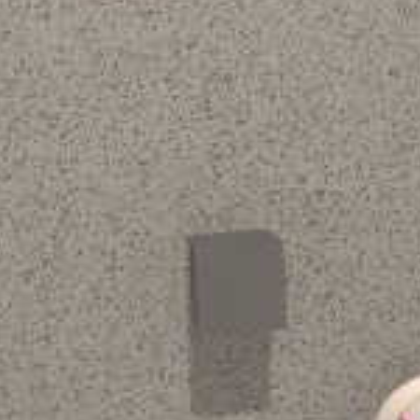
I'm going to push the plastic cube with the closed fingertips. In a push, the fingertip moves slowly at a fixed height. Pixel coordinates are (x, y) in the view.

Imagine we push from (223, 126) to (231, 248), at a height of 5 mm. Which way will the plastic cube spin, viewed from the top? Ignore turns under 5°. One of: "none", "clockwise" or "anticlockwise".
none
